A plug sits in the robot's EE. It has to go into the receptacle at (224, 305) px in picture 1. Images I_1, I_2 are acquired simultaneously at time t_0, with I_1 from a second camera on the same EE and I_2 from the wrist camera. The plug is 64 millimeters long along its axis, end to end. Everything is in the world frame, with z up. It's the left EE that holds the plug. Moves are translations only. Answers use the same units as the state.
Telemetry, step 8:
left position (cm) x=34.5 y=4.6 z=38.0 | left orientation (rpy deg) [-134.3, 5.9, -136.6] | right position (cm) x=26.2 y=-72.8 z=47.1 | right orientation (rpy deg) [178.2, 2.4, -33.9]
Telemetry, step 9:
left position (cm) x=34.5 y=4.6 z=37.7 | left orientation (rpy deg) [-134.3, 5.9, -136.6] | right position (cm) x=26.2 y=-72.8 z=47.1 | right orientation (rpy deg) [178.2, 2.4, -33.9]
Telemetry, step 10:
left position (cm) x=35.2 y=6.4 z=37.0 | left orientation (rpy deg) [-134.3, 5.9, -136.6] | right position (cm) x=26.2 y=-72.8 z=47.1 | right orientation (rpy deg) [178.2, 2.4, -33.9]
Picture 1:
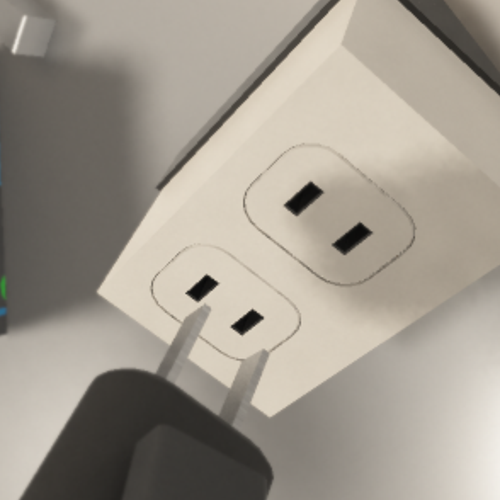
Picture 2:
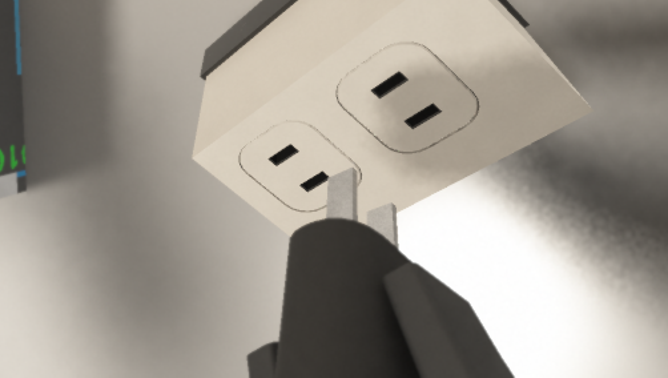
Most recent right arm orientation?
[178.2, 2.4, -33.9]
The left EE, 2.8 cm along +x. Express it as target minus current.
x=2.8 y=0.0 z=0.0
